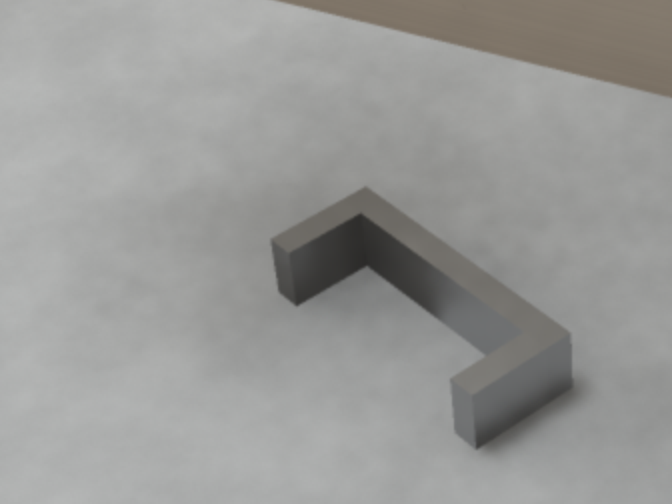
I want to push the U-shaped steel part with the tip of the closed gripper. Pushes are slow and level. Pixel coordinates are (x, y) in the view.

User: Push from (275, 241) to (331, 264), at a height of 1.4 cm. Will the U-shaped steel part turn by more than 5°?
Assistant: No

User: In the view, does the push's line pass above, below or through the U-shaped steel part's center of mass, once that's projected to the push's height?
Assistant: Through it

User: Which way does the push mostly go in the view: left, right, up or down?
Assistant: right
